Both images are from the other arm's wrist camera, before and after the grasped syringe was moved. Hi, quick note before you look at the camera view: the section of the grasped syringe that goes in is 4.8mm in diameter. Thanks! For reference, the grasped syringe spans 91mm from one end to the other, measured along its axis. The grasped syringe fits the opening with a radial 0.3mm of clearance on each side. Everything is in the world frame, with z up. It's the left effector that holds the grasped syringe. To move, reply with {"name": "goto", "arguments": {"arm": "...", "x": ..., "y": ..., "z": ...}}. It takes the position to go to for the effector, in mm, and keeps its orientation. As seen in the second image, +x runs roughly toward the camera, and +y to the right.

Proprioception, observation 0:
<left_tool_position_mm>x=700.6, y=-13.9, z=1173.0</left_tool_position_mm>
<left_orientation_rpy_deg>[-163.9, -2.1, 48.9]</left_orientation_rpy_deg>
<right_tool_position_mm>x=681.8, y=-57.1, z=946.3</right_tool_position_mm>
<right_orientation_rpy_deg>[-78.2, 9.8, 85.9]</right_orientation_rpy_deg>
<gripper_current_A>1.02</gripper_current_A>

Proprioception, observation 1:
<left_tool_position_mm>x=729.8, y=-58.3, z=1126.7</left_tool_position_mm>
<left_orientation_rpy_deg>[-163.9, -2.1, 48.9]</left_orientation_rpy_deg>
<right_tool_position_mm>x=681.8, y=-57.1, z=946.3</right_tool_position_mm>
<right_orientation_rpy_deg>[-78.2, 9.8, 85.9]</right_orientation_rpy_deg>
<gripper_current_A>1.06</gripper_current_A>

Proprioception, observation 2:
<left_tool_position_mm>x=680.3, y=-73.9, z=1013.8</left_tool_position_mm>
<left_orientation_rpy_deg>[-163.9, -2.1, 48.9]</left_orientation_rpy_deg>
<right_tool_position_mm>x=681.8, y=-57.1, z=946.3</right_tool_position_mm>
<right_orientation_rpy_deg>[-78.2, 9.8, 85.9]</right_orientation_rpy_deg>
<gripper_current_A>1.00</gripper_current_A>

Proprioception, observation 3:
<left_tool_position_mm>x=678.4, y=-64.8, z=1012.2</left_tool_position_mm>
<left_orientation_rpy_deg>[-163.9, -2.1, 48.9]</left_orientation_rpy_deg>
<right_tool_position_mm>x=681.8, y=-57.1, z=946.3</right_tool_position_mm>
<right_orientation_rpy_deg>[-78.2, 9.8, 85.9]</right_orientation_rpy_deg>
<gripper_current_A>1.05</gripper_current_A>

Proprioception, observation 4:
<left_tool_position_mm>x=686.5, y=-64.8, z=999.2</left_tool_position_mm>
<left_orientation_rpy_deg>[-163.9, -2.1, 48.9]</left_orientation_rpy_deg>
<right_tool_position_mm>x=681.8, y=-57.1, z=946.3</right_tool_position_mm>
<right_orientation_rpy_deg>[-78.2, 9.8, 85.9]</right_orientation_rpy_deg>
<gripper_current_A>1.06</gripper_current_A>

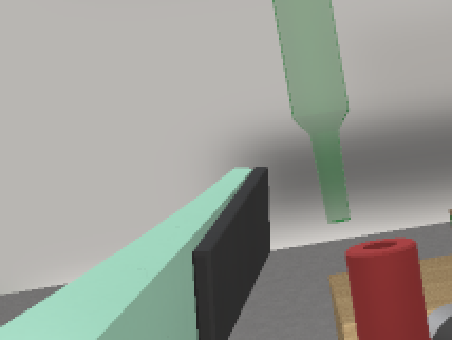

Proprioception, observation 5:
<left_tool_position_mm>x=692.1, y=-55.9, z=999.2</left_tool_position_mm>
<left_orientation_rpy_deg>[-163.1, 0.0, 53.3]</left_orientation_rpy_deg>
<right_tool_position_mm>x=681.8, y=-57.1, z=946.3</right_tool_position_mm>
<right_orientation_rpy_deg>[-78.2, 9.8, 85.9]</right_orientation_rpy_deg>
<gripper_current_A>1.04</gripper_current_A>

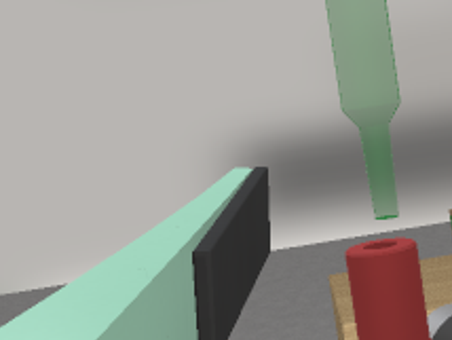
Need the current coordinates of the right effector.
x=681.8, y=-57.1, z=946.3

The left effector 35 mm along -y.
{"name": "goto", "arguments": {"arm": "left", "x": 692.1, "y": -90.9, "z": 999.2}}
